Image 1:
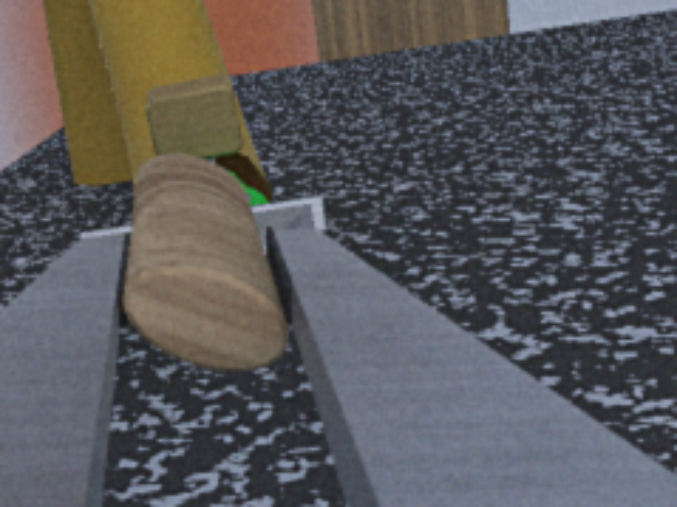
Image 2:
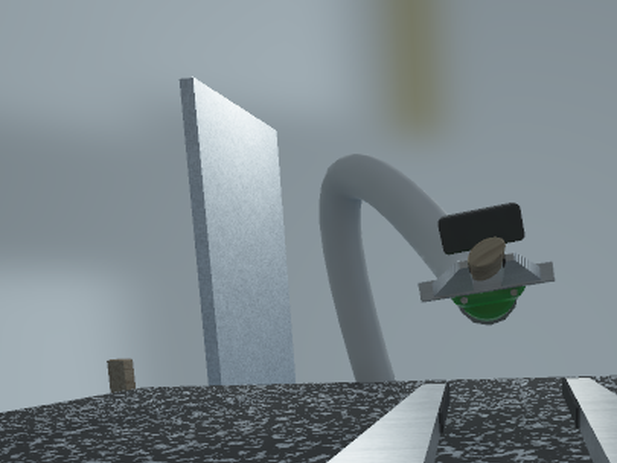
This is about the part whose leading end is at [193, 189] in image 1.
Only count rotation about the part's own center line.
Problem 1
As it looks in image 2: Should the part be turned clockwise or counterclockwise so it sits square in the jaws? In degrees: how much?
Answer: clockwise, 23°
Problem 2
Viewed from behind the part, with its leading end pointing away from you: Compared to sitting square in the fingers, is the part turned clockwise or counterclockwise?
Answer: clockwise
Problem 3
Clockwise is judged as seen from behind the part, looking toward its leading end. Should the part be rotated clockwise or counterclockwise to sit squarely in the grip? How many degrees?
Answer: counterclockwise, 23°
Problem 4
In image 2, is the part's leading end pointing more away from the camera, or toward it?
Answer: toward
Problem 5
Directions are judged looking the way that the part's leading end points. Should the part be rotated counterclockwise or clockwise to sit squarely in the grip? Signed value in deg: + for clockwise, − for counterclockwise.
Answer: -23
